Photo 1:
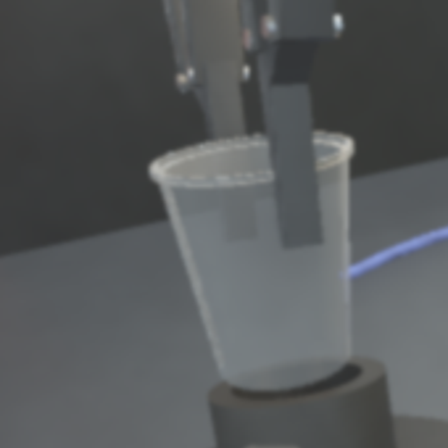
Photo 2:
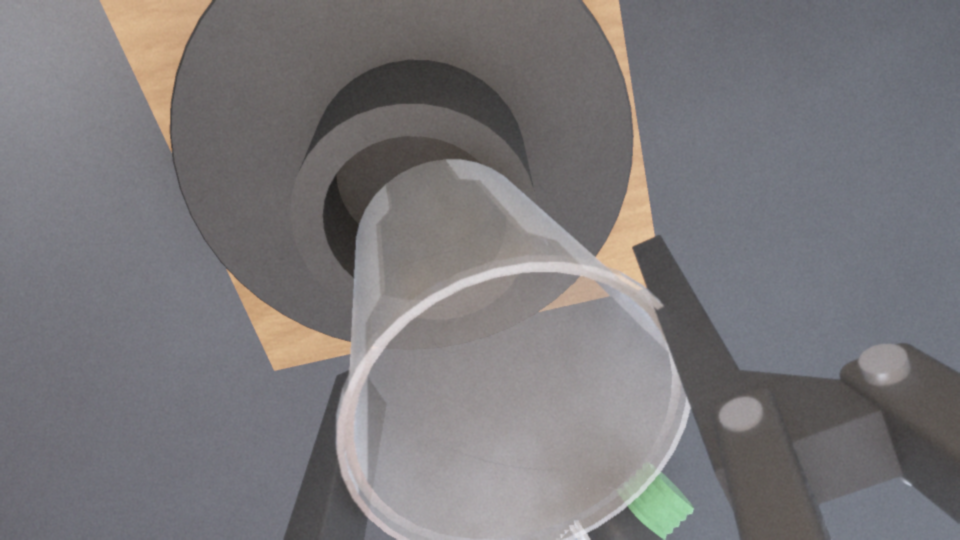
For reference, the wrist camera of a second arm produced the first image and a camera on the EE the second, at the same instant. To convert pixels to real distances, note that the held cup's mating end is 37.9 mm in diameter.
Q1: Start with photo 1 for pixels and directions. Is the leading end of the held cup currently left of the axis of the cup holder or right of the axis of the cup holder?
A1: left

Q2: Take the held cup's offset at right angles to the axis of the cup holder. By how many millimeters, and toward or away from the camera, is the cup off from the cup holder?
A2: 6.5 mm toward the camera.

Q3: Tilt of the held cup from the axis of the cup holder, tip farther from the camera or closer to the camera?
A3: farther

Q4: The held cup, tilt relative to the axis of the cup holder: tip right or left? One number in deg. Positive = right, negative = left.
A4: 0
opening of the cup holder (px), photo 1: (297, 379)
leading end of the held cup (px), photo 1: (285, 360)
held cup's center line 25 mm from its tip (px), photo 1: (272, 280)
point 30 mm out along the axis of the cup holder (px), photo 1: (281, 282)
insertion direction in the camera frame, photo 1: [0.13, 0.97, 0.20]
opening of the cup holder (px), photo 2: (414, 222)
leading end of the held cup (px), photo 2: (446, 244)
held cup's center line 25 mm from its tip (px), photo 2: (470, 302)
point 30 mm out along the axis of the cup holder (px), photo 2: (408, 295)
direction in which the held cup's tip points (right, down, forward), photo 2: [-0.22, -0.46, 0.86]
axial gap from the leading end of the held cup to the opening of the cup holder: 7.9 mm
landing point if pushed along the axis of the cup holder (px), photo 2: (446, 227)
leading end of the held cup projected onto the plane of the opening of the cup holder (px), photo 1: (290, 386)

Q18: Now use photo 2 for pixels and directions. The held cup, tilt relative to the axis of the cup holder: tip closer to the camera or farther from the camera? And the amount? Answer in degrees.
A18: 3° farther

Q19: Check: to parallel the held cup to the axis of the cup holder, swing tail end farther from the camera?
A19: yes

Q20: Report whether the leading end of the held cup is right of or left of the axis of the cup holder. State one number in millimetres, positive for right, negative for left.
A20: 6.9
